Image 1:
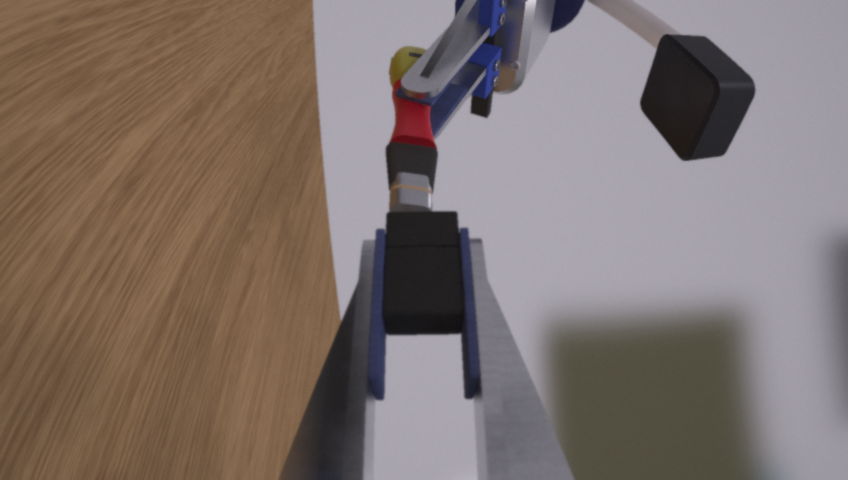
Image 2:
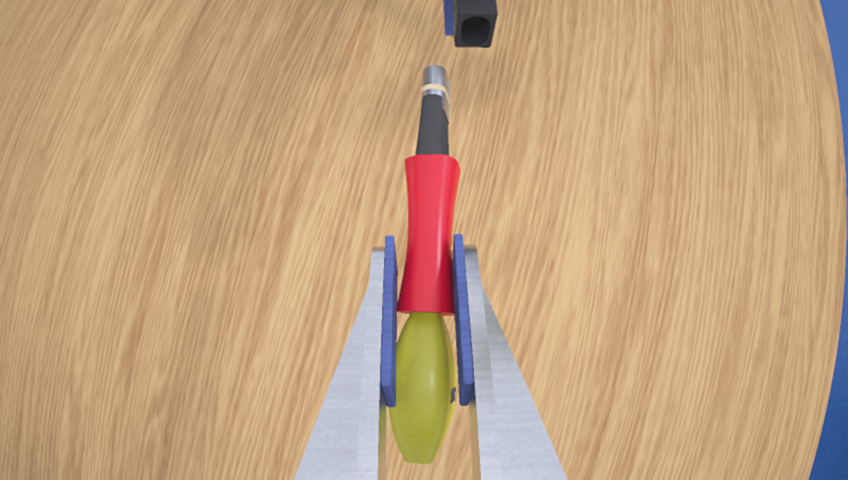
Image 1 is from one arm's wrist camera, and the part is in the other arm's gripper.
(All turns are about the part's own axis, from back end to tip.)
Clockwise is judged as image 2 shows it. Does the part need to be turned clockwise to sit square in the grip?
yes

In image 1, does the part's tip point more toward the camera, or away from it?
toward
